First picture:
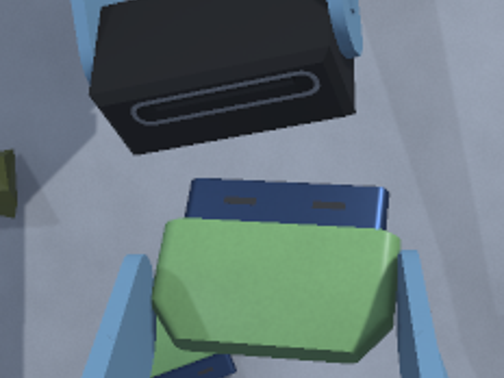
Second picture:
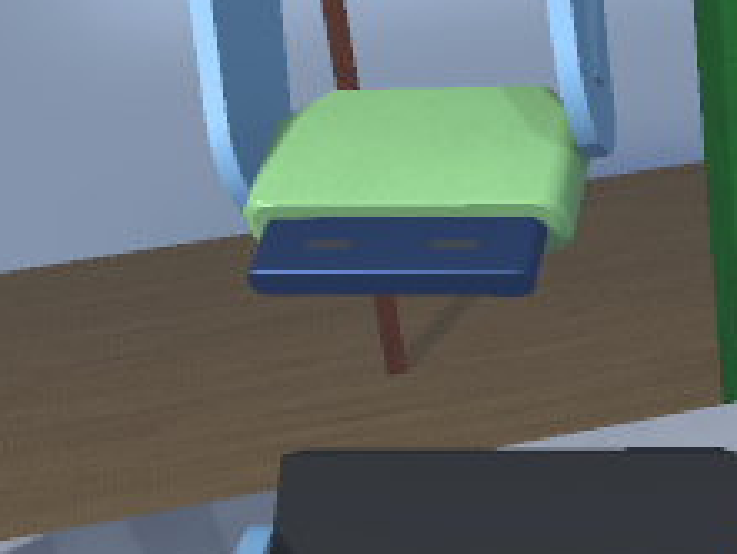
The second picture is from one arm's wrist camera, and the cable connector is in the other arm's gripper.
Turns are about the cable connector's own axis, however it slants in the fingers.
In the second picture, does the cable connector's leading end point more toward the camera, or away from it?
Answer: toward

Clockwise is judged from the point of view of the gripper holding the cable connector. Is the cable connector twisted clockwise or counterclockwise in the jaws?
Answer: counterclockwise
